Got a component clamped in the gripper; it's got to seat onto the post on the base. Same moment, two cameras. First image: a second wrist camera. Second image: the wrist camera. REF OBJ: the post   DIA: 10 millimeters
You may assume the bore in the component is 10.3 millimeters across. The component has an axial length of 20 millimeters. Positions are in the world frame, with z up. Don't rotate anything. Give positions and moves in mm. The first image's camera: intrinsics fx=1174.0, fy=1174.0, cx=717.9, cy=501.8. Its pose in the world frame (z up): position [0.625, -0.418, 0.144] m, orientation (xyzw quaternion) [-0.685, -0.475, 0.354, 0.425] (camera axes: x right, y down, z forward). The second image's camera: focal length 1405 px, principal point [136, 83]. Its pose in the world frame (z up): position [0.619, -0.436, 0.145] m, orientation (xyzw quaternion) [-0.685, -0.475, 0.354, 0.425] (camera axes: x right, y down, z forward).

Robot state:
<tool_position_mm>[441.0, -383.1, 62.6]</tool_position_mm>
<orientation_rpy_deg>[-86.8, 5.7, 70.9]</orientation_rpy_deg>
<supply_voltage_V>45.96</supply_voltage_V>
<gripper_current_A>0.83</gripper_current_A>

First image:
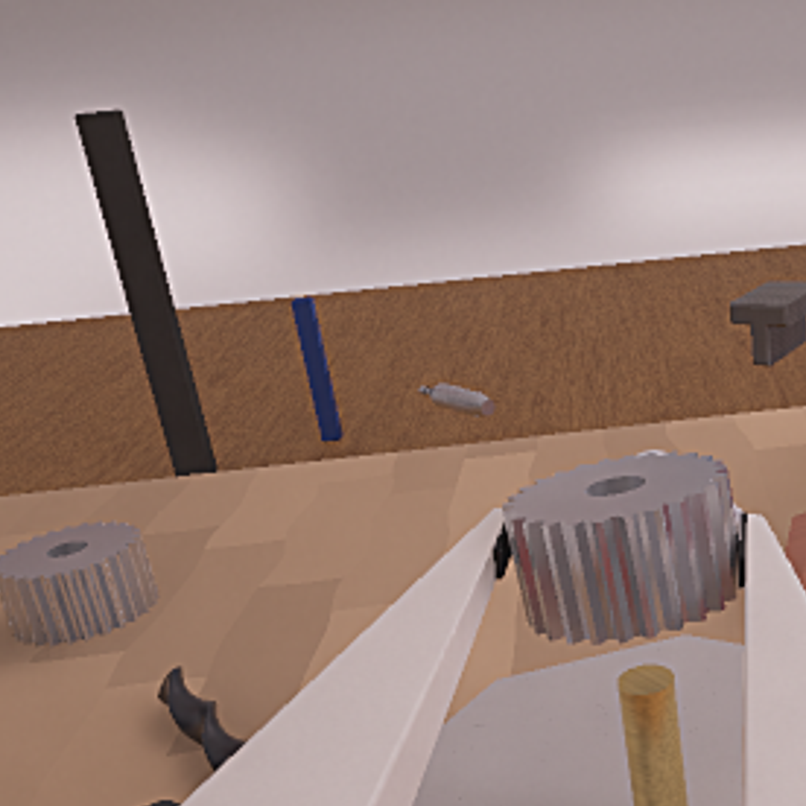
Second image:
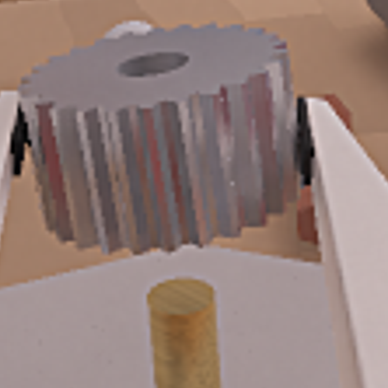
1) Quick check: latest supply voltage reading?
45.96 V
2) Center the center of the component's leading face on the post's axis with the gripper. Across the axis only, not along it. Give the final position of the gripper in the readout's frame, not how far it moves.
[441.8, -383.4, 62.6]
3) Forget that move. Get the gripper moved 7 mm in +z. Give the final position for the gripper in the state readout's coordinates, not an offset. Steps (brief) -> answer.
Now at [441.0, -383.1, 62.6]
Move by [0.0, 0.0, 7.0]
x: 441.0 + 0.0 = 441.0
y: -383.1 + 0.0 = -383.1
z: 62.6 + 7.0 = 69.6
Answer: [441.0, -383.1, 69.6]
